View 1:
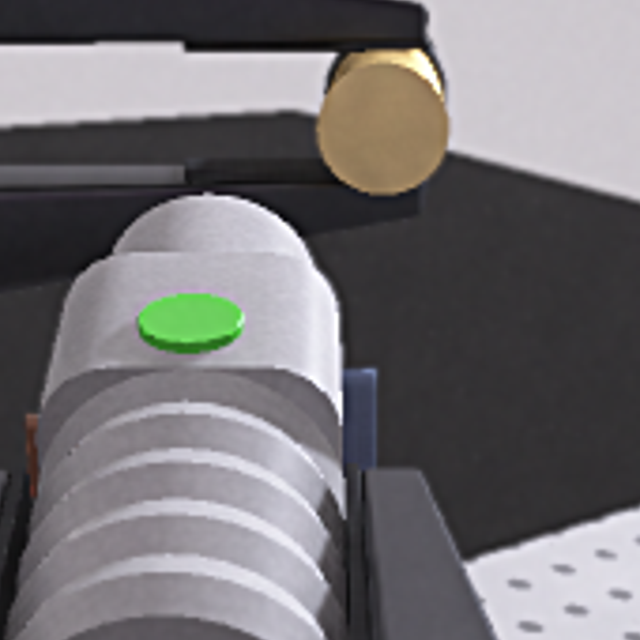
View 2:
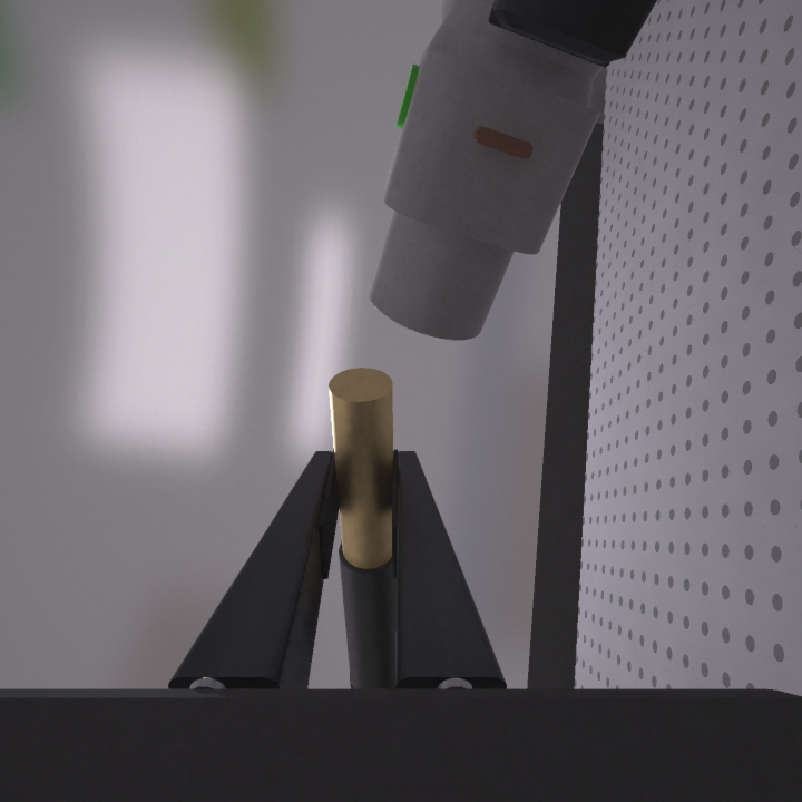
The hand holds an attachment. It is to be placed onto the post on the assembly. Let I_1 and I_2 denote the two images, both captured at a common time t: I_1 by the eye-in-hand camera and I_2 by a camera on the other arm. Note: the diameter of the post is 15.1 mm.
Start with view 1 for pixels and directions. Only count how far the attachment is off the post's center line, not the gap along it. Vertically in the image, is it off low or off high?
Low
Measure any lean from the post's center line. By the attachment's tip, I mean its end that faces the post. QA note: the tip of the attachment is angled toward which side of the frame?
Left
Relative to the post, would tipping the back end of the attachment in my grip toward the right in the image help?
No
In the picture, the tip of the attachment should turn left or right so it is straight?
right
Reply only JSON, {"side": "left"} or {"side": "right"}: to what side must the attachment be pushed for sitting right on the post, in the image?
{"side": "right"}
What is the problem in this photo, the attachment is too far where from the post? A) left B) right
A
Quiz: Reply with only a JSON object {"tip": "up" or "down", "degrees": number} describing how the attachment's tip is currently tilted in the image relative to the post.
{"tip": "up", "degrees": 17}
